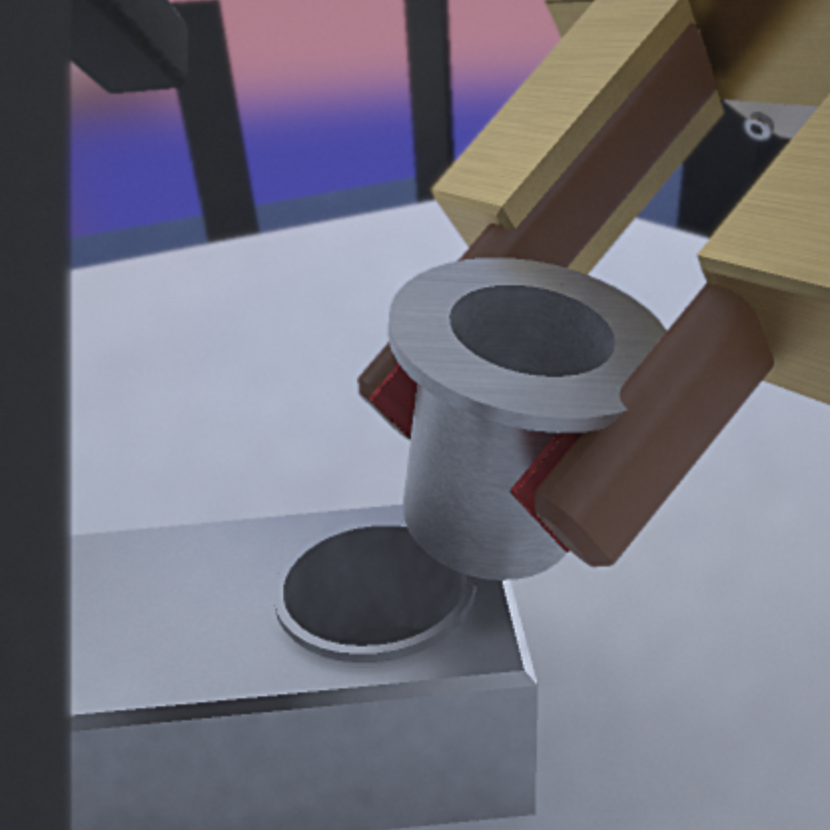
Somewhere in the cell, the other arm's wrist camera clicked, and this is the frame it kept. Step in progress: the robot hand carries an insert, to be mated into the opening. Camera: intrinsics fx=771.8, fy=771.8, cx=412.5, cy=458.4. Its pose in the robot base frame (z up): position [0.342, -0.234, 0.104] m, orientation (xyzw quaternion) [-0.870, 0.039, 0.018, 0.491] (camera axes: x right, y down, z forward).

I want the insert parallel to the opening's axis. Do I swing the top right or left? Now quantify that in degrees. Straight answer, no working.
9° left

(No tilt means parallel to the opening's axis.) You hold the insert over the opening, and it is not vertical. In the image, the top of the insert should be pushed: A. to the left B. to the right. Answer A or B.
A

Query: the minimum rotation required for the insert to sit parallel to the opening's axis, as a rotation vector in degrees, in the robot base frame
[-11, -9, 0]

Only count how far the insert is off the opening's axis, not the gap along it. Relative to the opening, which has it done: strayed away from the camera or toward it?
away

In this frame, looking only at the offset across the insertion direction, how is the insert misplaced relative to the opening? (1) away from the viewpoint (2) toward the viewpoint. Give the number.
1

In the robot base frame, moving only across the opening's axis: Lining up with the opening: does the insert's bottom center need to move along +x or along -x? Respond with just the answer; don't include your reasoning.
-x

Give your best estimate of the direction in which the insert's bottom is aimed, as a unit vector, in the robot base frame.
[-0.16, 0.19, -0.97]

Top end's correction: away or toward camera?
away

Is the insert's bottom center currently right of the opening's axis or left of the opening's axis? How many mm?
17.8 mm right

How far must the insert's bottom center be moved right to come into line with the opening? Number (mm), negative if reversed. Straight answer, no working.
-17.8

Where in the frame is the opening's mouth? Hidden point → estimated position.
(374, 579)

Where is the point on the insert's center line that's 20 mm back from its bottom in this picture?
(512, 408)

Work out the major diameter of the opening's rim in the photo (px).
184

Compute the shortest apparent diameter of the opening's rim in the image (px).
118

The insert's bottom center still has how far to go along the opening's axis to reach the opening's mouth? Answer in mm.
5.7 mm

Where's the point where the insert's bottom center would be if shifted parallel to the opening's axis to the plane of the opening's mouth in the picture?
(489, 542)

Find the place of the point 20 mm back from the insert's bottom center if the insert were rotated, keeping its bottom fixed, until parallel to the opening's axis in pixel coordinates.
(485, 393)
